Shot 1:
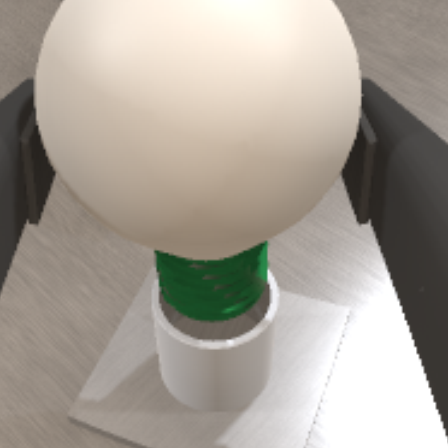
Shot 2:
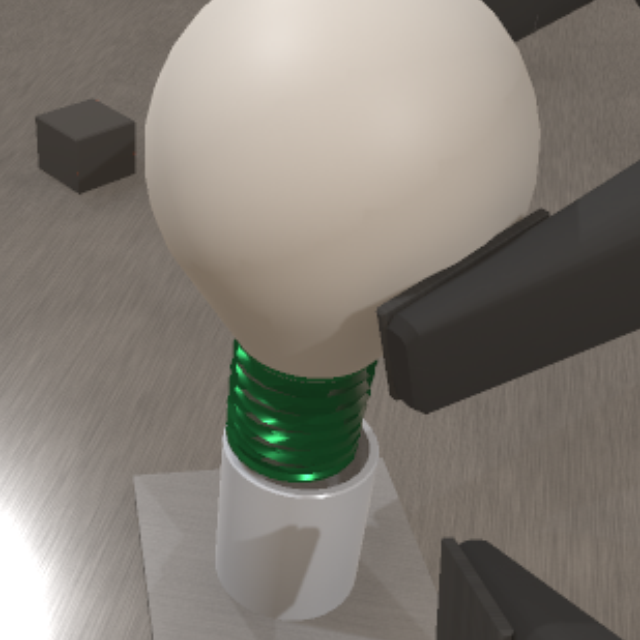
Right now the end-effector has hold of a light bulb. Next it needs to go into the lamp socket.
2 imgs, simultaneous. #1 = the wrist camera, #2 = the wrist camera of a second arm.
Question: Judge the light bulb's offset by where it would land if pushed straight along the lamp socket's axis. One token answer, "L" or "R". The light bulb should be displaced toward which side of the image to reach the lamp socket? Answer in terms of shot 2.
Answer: R
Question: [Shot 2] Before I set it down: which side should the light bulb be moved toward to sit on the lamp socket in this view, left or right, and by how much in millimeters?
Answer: Right, 2 millimeters
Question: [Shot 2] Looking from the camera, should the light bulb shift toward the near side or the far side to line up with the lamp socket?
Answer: Far side
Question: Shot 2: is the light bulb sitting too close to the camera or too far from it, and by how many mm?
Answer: too close to the camera, 2 mm
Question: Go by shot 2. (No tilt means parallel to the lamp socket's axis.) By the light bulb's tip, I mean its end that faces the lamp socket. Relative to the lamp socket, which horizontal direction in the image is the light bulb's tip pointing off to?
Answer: Left
